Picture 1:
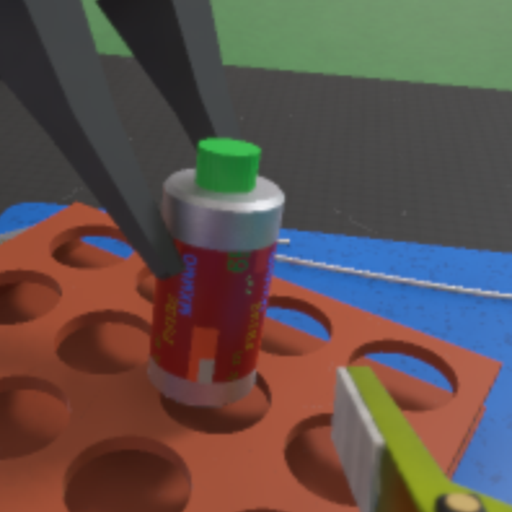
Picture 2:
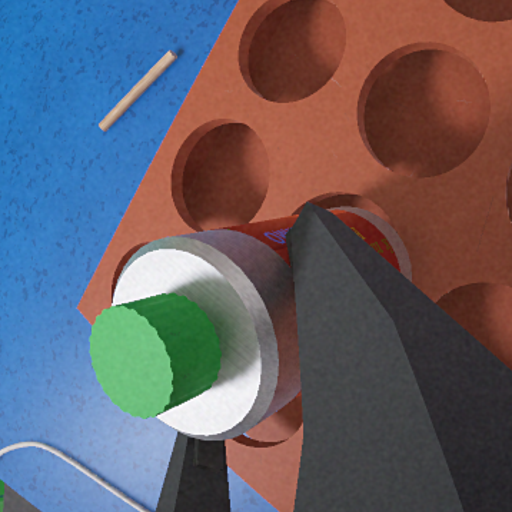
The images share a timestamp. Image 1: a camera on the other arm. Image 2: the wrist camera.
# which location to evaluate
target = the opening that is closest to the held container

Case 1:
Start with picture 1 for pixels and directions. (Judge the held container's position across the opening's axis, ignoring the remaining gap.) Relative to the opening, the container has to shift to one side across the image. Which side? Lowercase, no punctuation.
right

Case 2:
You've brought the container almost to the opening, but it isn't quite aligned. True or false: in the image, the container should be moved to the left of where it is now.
False

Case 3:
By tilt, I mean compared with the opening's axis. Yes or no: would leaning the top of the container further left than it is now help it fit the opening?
yes

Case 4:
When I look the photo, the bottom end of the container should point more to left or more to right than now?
right

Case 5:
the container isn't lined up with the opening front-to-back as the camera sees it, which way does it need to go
forward, toward the camera

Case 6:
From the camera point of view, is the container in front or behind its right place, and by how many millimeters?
Behind, 3.6 mm

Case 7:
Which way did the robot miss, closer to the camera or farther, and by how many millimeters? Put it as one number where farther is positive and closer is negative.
+3.6 mm

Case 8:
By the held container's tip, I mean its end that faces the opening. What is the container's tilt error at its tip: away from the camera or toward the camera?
The tip is off by 9° toward the camera.

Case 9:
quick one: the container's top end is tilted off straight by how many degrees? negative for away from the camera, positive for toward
-9°

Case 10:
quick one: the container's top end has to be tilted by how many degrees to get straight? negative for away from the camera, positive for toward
+9°
